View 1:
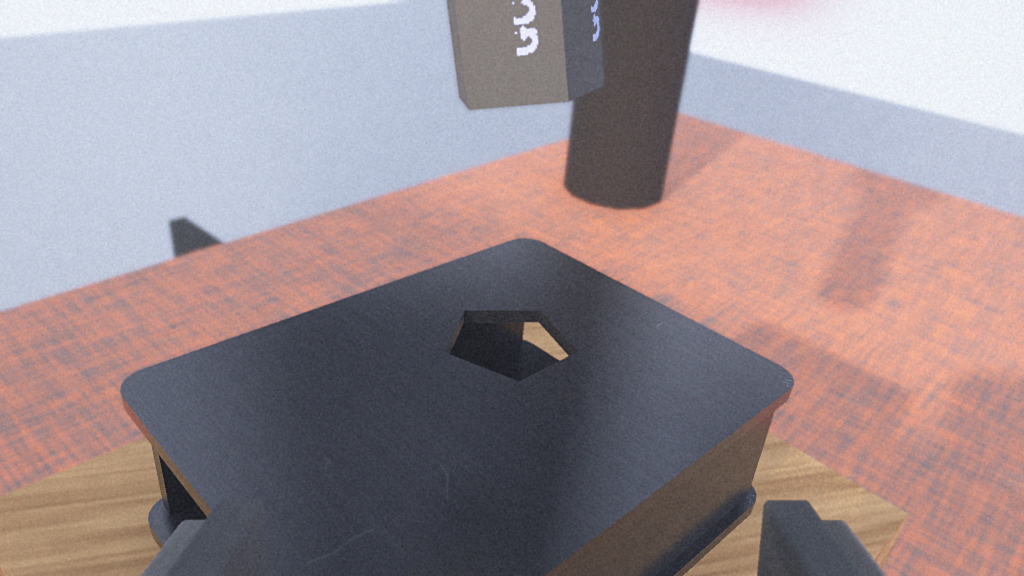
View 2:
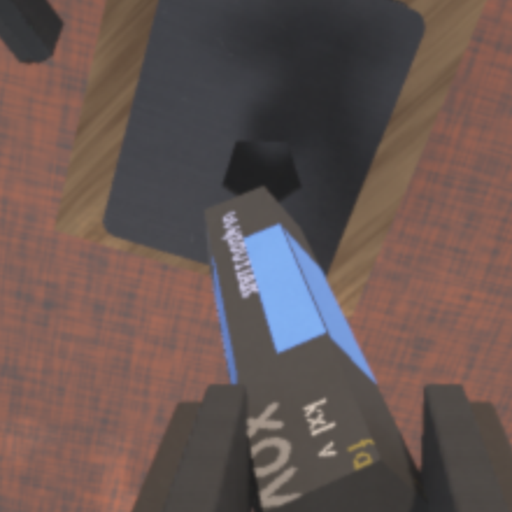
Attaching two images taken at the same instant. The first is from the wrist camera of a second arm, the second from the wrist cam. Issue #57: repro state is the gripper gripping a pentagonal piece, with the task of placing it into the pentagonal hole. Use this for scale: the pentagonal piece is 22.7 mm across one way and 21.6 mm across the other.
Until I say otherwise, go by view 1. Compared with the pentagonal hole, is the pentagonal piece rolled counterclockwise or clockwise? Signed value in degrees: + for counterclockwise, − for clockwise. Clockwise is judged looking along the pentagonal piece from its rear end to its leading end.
20

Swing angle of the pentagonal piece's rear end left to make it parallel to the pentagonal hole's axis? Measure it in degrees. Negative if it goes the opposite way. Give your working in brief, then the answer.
Leading end at x=527, y=95
10 mm back along its center line: x=520, y=25
If it were straight, that would be at x=533, y=26
The difference has a component of 13.2 px left
At about 6.95 px/mm, that's 13.2 / 6.95 = 1.9 mm
Its rear end leans asin(1.9 / 10) = 11° that way, so its leading end points right
Final answer: -11

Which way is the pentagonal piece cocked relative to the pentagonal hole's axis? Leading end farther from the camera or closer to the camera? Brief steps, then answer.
If it were straight, the pentagonal piece would be seen about 74° from end-on
It's seen about 82° from end-on
Its rear end leans 82 - 74 = 8° farther from the camera, so its leading end points closer to the camera
Final answer: Closer

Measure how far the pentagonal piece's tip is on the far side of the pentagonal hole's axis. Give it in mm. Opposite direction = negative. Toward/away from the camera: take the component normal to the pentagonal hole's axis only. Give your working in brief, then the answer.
View 1: leading end at x=527, y=95, pentagonal hole at x=509, y=339
View 2: leading end at x=249, y=233, pentagonal hole at x=261, y=174
Let g be the gap along the axis, d the offset away from view 1's camera, and s the offset to the right in view 1
s ≈ -0.8 mm
In view 1 it looks 36.6 mm out along the axis: 0.83 g + 0.55 d = 36.6
In view 2 it looks 0.1 mm across the axis (right is positive): 0.61 d - 0.79 s = 0.1
Solving: g = 44.7 mm, d = -0.9 mm
Final answer: -0.9

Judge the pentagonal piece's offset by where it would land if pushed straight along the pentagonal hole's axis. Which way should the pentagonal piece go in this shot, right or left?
It should go right.

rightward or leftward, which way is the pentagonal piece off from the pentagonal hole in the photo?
leftward
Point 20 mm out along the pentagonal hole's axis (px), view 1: x=518, y=239
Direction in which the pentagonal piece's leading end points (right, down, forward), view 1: [0.10, 0.92, 0.38]
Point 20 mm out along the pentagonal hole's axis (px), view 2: x=256, y=199
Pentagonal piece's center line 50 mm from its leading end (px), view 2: x=292, y=366
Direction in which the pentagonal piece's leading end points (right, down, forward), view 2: [-0.25, -0.39, 0.88]
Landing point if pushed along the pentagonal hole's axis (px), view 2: x=263, y=170
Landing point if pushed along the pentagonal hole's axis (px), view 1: x=504, y=341

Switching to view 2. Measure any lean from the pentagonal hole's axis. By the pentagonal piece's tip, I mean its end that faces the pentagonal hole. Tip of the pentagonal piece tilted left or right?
Left

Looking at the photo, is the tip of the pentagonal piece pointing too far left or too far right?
It's pointing too far left.
